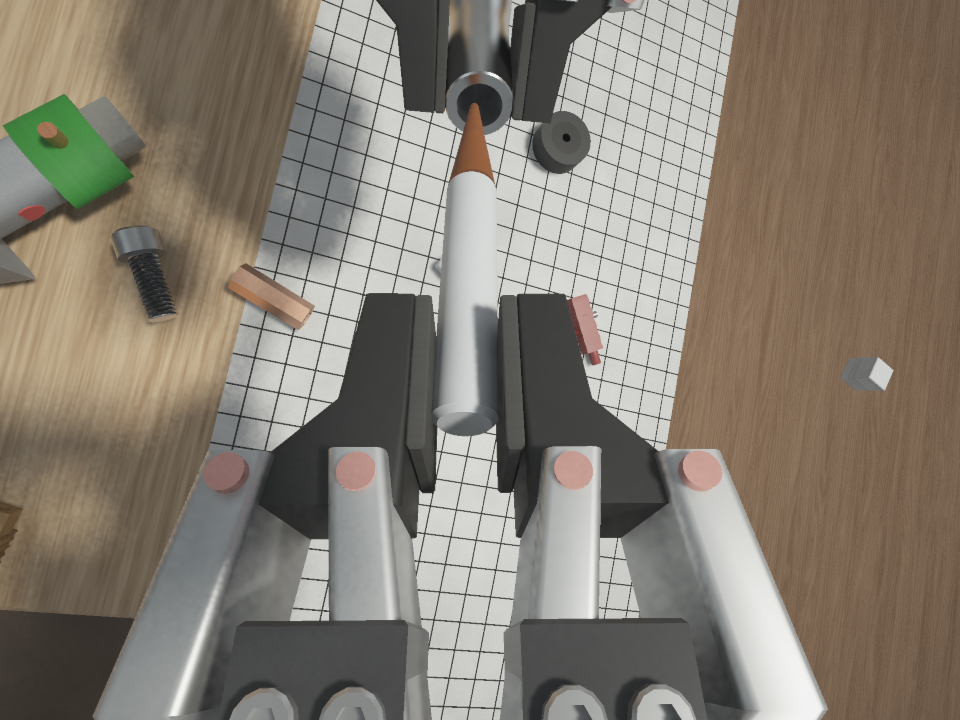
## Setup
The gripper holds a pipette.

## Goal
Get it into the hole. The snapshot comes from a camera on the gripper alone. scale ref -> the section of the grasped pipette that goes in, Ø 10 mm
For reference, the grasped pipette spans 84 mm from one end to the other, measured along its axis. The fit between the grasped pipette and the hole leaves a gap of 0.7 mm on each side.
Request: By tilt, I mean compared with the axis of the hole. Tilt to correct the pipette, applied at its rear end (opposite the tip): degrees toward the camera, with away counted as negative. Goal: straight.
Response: -4°

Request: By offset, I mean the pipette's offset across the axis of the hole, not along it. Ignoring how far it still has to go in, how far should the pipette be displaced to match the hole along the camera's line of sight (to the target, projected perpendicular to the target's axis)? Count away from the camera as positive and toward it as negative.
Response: +2.1 mm

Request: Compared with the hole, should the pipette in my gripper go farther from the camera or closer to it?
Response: It should go farther from the camera.

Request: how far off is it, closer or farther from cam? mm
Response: closer, 2.1 mm

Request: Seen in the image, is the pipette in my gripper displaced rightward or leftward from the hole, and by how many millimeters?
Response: Leftward, 1.2 mm

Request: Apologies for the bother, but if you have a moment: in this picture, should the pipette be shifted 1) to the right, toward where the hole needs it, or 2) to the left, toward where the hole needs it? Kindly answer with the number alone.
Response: 1
